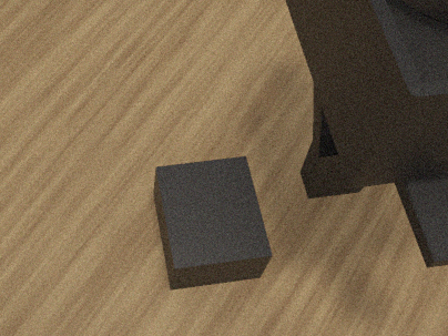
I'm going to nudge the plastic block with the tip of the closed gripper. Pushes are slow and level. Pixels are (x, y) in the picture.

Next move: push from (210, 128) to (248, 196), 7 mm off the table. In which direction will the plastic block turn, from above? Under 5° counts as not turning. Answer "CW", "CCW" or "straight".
CW
